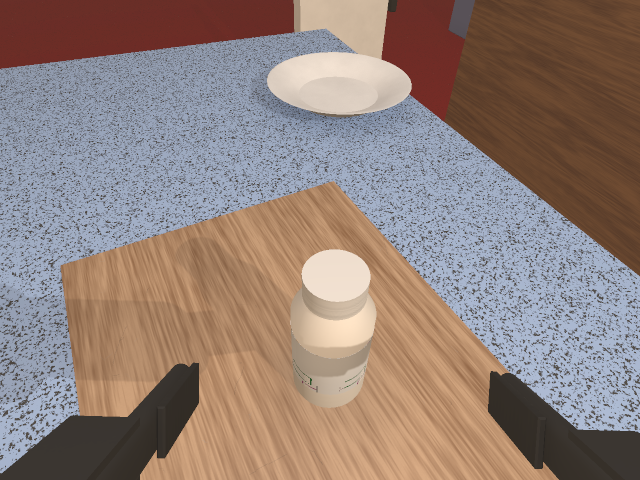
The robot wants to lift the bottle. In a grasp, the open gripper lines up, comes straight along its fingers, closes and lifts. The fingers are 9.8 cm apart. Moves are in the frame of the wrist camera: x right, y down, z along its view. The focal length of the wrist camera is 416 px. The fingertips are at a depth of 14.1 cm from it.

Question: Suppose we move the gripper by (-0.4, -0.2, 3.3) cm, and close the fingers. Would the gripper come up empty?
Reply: Yes.

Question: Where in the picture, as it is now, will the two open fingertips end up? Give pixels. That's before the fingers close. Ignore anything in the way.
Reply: (213, 351) and (447, 358)

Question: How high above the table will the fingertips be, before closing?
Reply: 5.4 cm
